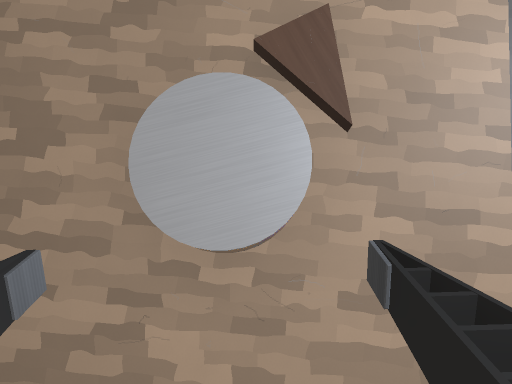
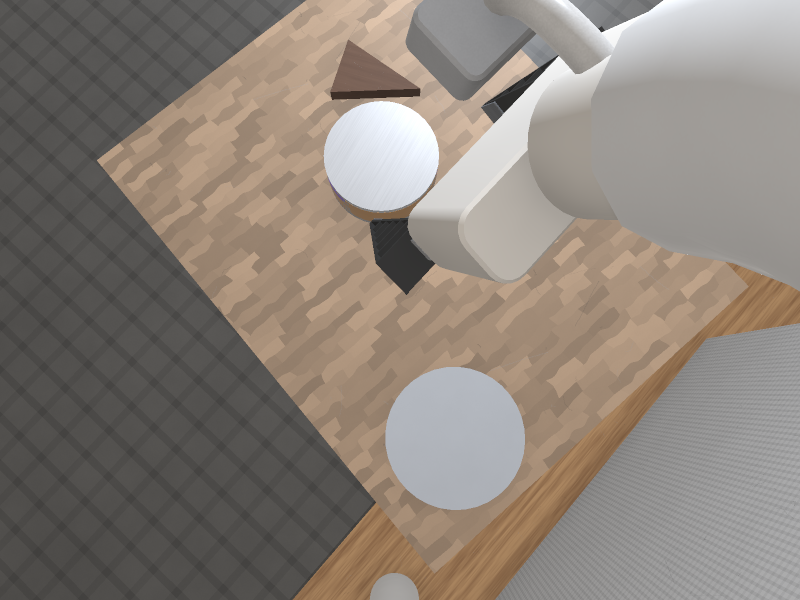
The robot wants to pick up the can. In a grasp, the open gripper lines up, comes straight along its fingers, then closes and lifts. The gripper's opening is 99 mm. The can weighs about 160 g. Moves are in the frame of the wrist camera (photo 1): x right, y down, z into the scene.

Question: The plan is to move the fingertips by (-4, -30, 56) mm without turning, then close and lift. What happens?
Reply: The fingers miss it, and close on air.
